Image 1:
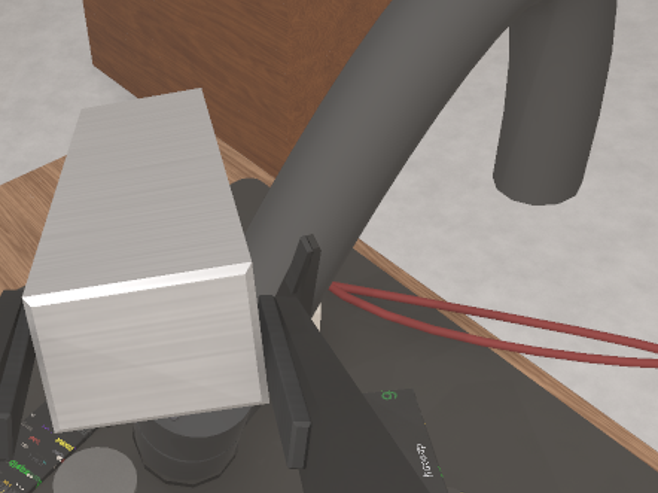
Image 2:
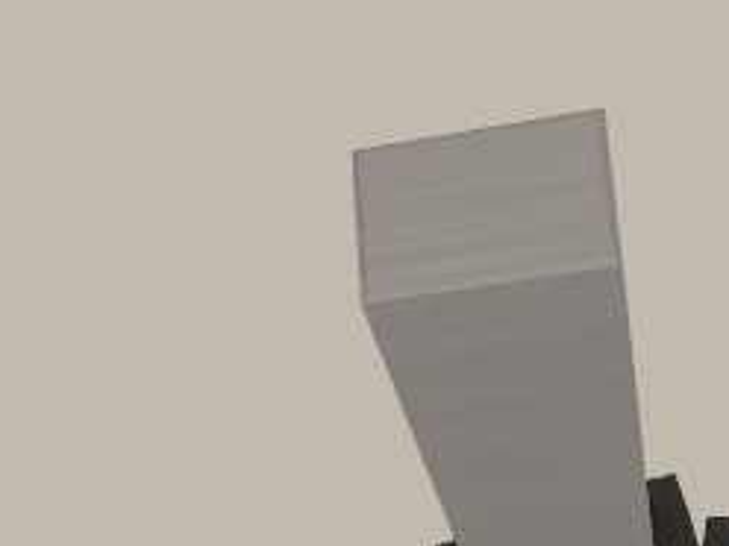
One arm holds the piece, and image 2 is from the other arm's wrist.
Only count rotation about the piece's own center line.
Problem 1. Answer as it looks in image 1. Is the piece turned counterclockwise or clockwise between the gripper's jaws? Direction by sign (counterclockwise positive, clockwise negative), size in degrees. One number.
11
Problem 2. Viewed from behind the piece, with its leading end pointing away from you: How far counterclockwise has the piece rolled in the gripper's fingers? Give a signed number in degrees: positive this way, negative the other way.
11
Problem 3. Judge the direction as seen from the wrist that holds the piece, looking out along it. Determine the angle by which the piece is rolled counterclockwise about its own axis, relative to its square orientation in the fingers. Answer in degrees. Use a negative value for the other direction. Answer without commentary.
11
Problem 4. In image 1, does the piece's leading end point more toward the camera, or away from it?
Away
